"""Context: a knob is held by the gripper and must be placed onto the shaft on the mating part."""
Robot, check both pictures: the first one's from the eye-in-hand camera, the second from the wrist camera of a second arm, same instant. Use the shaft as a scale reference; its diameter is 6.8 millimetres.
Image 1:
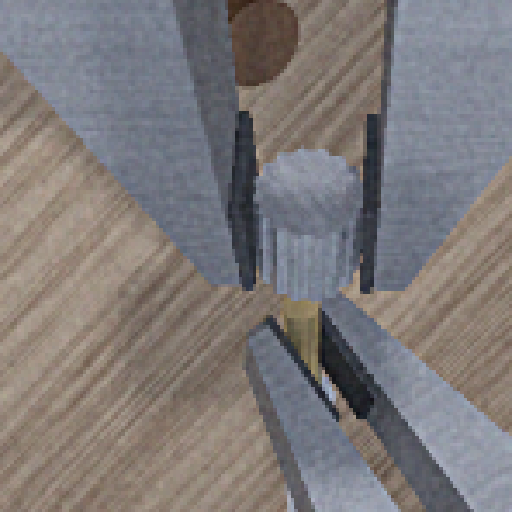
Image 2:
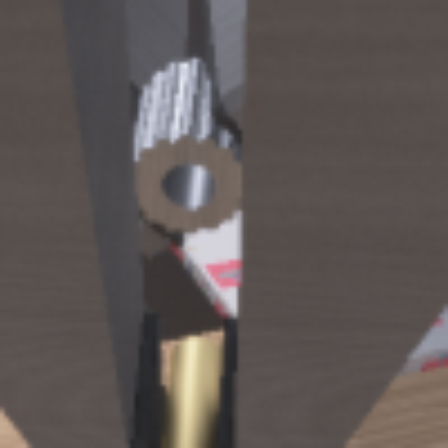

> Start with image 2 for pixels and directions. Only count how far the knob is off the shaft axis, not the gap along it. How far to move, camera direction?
6.7 mm away from the camera.
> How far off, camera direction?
6.7 mm too close to the camera.
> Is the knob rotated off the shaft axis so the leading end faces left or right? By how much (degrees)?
left, 1.1 degrees
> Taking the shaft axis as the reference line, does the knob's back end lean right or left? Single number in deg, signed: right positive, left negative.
1.1
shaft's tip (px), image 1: (300, 304)
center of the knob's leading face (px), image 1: (307, 257)
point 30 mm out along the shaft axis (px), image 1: (295, 198)
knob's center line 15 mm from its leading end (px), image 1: (309, 197)
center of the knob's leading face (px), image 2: (188, 186)
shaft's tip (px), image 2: (198, 358)
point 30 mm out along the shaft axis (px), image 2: (211, 204)
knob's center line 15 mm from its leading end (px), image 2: (197, 115)
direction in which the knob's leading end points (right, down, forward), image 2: [-0.11, 0.79, -0.60]
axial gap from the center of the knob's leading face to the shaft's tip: 24.6 mm
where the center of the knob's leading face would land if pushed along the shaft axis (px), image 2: (175, 315)
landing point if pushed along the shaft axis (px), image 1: (309, 339)
